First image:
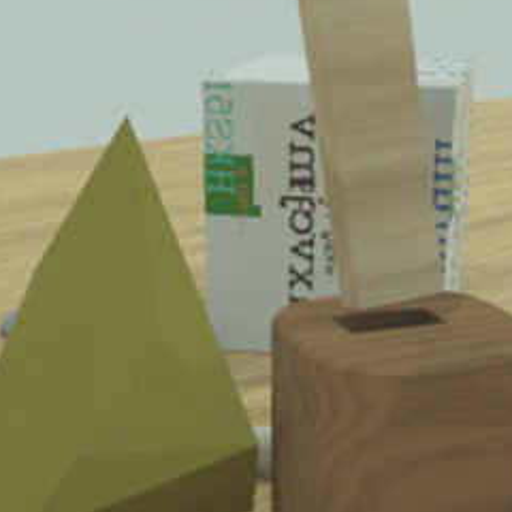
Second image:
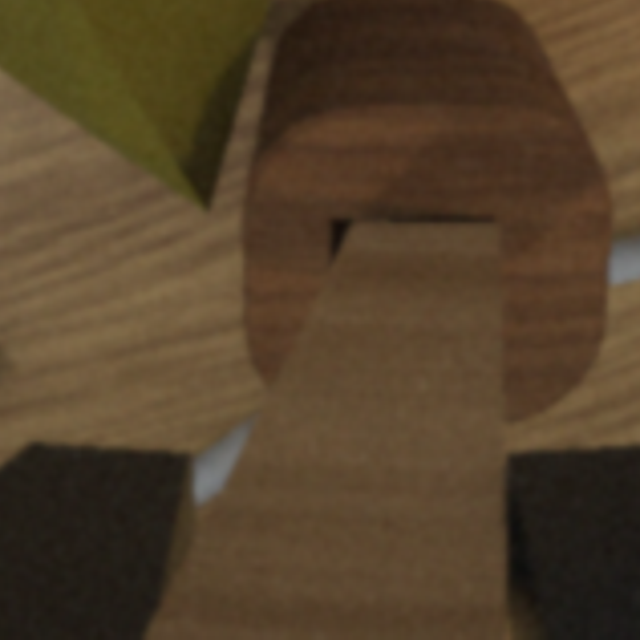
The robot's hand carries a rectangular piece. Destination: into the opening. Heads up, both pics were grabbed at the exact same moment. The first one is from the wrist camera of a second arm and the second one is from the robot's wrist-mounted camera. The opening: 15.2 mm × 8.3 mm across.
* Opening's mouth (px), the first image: (389, 320)
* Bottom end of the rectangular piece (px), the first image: (393, 298)
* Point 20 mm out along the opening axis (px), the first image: (394, 180)
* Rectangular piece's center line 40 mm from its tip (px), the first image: (353, 7)
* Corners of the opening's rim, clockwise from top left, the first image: (329, 317), (423, 307), (449, 323), (352, 334)
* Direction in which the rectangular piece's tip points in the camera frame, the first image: [0.15, 0.96, 0.25]
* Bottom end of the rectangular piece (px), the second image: (425, 255)
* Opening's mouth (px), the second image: (411, 257)
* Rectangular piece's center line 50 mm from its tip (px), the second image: (383, 456)
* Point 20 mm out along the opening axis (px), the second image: (421, 357)
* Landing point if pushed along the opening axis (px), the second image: (424, 243)
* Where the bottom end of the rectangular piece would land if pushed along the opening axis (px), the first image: (392, 316)

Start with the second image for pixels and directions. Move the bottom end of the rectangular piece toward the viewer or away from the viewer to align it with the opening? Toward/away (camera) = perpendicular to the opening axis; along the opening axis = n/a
Away

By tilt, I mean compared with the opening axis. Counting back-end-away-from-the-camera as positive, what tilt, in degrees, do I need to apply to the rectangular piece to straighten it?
11.5 degrees

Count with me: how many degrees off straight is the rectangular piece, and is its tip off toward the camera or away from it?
11.5 degrees, away from the camera.

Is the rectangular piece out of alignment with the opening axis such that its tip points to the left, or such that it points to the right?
Right

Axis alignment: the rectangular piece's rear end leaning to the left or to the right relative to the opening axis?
Left

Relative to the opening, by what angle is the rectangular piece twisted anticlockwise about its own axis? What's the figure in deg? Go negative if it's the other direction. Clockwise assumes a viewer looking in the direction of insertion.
0.0

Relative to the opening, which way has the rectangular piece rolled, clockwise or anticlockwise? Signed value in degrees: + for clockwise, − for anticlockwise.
0.0

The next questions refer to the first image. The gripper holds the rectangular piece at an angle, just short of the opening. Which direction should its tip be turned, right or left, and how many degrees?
Left, 10.0 degrees

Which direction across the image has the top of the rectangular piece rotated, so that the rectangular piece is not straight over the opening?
Left
